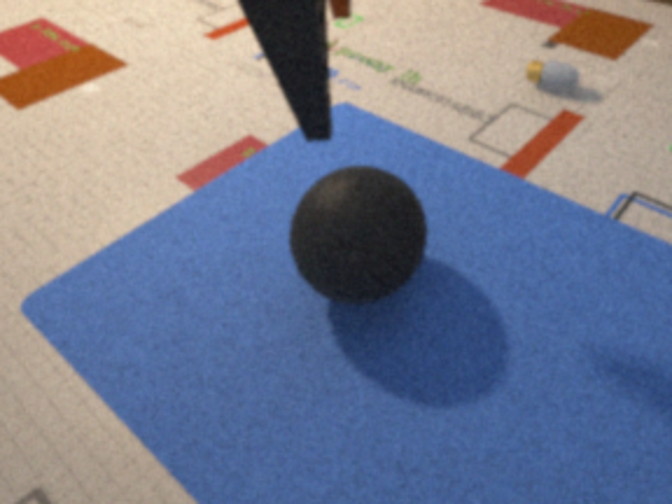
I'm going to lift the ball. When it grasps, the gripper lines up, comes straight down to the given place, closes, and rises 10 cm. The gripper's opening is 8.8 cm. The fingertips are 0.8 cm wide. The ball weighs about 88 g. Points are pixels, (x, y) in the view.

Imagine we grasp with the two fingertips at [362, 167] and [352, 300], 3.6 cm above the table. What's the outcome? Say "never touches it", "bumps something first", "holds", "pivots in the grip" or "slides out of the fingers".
holds
